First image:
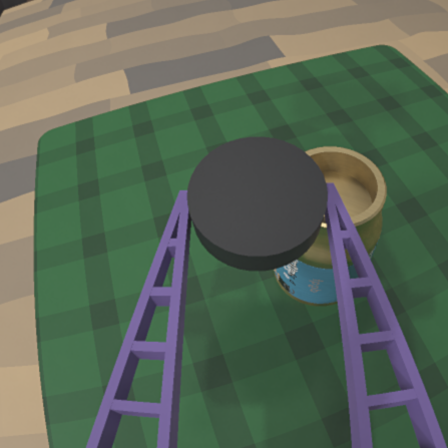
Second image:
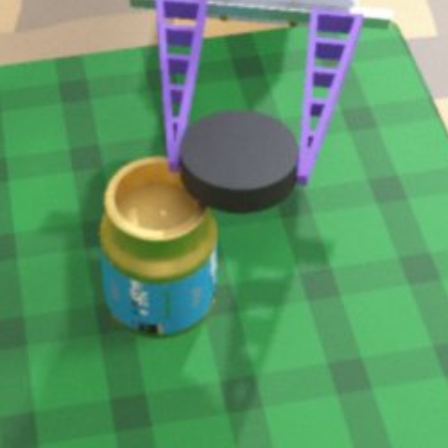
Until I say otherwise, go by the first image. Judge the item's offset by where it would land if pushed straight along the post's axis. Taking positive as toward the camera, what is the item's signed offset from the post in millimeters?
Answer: +19.9 mm
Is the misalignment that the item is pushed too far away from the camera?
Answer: No
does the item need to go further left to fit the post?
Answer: no
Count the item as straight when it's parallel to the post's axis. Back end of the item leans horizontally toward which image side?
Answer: Right
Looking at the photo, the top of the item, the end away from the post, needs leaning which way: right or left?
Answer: left
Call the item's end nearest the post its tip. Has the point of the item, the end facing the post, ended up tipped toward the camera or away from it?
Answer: Away from it
